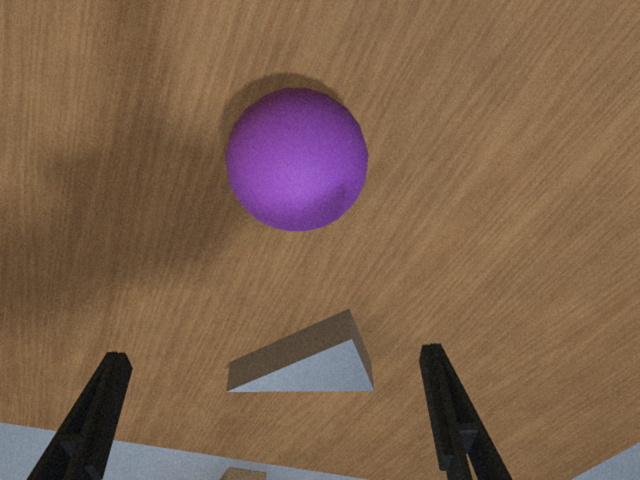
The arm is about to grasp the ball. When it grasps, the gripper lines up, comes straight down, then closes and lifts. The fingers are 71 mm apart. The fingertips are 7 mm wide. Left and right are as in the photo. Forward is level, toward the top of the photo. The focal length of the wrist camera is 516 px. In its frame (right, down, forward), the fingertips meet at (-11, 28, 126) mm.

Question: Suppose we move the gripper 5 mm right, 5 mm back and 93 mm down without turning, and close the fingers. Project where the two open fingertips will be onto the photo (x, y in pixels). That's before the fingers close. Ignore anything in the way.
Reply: (205, 158) and (390, 154)

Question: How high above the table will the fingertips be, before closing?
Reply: 45 mm

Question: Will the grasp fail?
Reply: Yes
